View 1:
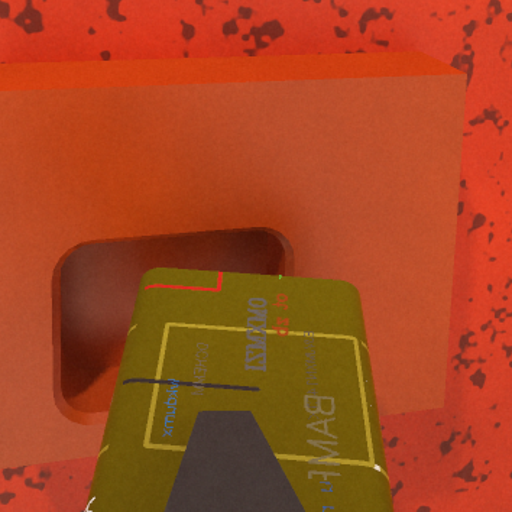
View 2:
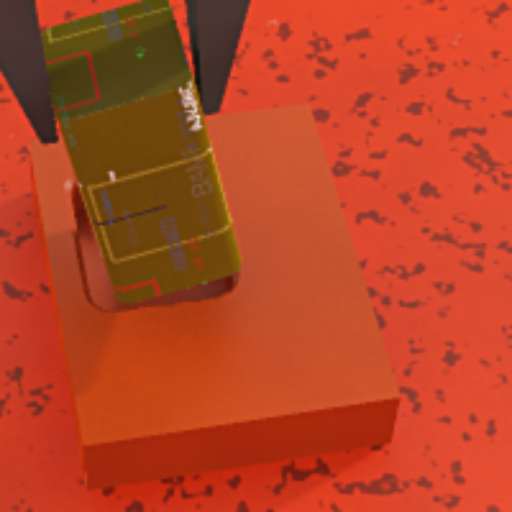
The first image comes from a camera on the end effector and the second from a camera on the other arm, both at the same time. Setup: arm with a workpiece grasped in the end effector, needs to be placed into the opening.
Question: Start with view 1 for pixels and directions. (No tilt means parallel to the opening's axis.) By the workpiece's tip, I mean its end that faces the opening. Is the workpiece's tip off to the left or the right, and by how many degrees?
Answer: The right, 18°

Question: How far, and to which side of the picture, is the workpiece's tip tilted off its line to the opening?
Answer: 18° to the right

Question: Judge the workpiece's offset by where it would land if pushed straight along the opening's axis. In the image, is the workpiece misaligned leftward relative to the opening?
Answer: No

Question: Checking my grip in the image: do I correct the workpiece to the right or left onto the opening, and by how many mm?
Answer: Left, 8.9 mm

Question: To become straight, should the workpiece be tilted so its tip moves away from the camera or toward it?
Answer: It should be tilted so its tip moves away from the camera.

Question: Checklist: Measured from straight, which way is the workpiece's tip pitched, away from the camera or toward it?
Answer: The tip is pitched 7° toward the camera.
